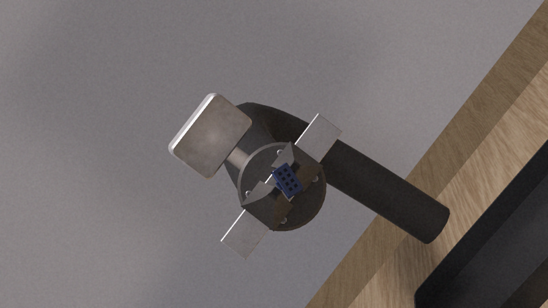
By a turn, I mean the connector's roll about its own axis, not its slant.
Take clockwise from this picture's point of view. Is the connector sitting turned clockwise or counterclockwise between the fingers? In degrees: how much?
Clockwise, 18.6°

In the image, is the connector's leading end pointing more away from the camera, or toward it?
Toward

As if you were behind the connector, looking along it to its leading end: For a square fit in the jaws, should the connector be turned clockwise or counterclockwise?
Clockwise
